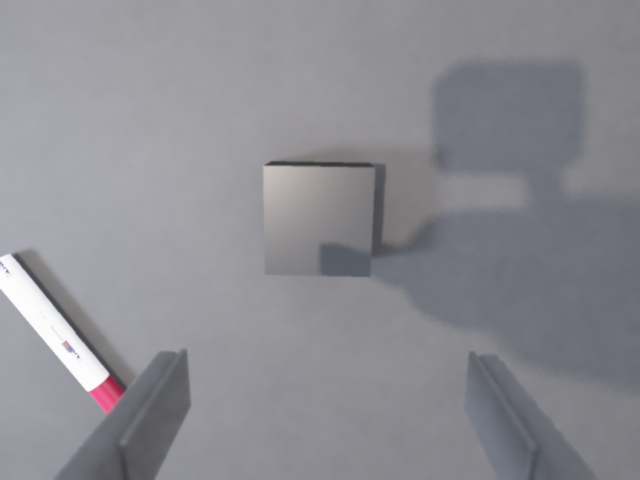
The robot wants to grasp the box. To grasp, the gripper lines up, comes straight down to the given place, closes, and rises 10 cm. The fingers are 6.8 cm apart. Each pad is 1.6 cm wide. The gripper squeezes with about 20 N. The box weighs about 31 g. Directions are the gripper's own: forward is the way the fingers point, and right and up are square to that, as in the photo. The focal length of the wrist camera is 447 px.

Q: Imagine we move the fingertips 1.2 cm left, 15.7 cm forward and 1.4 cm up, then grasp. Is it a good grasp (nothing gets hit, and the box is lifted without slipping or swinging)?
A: No.

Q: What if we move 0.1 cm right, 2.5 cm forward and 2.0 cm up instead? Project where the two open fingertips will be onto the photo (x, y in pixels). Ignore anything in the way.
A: [213, 268] and [449, 270]

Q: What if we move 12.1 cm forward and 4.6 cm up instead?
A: [258, 157] and [399, 158]

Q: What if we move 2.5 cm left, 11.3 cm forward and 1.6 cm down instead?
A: [209, 284] and [345, 285]

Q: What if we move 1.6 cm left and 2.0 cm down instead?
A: [132, 445] and [396, 449]
